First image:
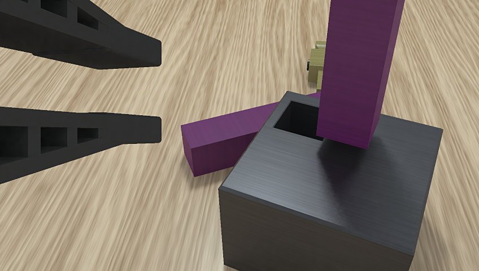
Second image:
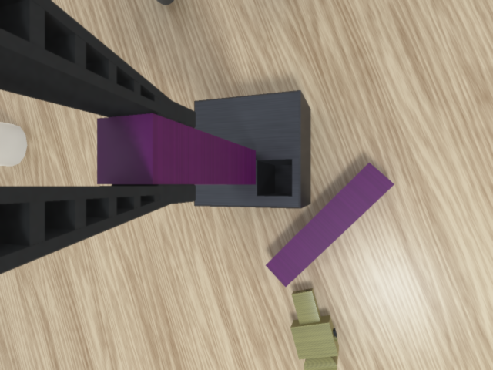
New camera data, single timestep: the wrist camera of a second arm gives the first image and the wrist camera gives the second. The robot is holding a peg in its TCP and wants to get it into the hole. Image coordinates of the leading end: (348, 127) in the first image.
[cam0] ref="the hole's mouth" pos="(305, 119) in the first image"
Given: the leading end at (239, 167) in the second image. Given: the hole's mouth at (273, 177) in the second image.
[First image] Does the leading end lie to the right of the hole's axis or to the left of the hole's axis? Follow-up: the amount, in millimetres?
right, 20 mm
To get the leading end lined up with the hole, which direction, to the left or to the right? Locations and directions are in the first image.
left
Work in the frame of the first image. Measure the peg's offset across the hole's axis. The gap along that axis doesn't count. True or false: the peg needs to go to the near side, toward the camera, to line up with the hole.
False
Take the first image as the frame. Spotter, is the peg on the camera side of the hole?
Yes
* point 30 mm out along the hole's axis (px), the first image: (310, 65)
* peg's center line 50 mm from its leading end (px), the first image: (365, 25)
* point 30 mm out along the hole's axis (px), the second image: (261, 176)
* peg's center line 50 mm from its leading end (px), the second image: (206, 162)
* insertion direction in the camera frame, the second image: [0.33, 0.00, 0.95]
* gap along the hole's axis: 7 mm
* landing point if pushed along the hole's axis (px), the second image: (243, 168)
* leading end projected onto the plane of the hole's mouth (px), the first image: (346, 139)
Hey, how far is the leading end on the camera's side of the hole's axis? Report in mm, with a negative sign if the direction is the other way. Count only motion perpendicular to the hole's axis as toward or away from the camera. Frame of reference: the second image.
-23
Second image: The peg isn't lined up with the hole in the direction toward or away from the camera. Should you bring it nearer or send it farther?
Nearer
